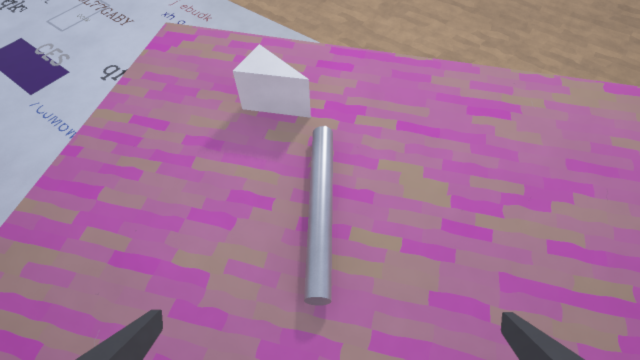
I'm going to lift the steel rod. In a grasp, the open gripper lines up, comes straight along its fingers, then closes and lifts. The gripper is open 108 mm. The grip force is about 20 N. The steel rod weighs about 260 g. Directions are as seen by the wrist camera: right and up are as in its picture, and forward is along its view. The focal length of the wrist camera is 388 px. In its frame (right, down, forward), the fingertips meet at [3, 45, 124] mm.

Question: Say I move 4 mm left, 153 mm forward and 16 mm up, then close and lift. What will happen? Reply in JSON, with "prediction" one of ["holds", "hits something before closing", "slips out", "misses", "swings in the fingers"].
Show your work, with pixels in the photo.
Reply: Open fingertips: [244, 219] and [395, 219]
Their height above the table: 10 mm
Way in: clear.
The fingers overlap it by 14 mm from their tips.
Width at the pads: 16 mm
Once gripped, the pads press on it head-on.
Weight: about 260 g
Center of mass: [320, 205]
The pads can hold that.
Answer: {"prediction": "holds"}
